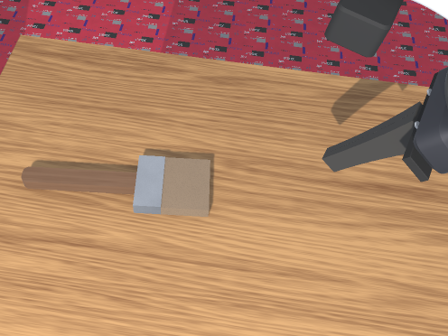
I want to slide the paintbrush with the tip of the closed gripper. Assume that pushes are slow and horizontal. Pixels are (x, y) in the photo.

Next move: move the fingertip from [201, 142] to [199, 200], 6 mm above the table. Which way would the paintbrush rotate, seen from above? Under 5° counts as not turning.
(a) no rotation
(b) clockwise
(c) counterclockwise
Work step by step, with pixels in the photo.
In the photo, it goes mostly down.
The center of mass is at [139, 183].
The push's line passes right of the center of mass.
Pushing down, right of the center of mass, turns it clockwise.
Answer: b
